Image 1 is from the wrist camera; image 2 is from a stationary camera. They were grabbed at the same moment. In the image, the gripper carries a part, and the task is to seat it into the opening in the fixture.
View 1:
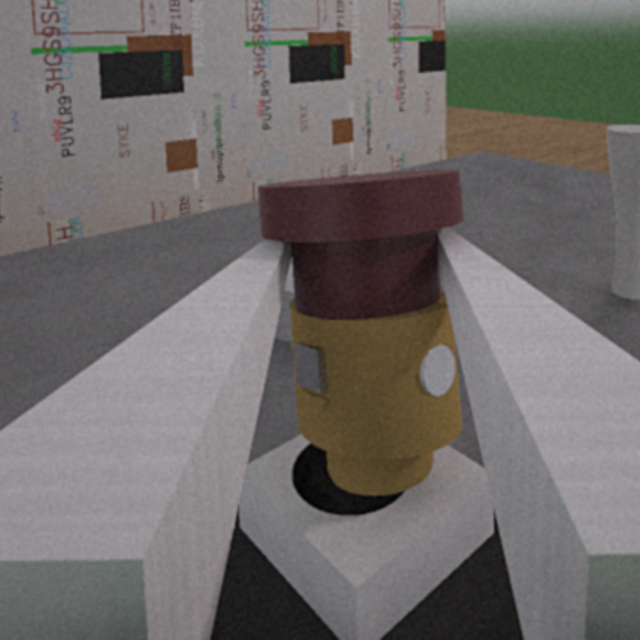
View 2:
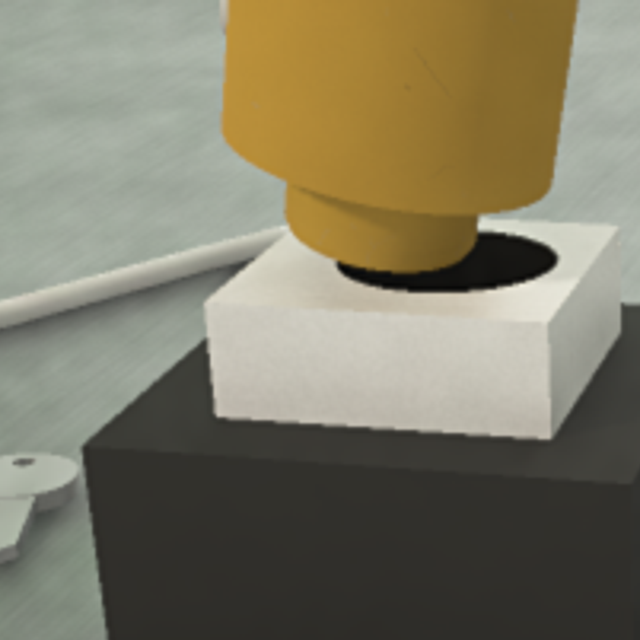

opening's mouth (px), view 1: (351, 468)
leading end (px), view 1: (381, 467)
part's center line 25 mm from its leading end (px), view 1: (374, 373)
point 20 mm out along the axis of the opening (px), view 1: (350, 402)
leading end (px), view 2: (380, 231)
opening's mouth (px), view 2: (447, 260)
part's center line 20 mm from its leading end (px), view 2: (392, 106)
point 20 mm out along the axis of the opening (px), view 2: (441, 129)
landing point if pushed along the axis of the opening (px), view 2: (382, 261)
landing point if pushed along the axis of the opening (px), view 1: (381, 482)
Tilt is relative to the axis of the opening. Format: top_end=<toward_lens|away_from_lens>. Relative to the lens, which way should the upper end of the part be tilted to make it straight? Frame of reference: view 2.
top_end=away_from_lens
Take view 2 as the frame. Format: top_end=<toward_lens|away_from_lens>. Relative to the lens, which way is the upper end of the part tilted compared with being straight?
top_end=toward_lens
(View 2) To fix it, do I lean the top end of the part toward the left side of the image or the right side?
Left side
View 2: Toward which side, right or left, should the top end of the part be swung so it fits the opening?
left
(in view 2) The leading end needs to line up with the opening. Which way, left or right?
right
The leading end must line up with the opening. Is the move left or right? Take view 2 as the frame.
right
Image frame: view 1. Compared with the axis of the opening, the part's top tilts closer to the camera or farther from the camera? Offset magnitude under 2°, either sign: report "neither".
farther
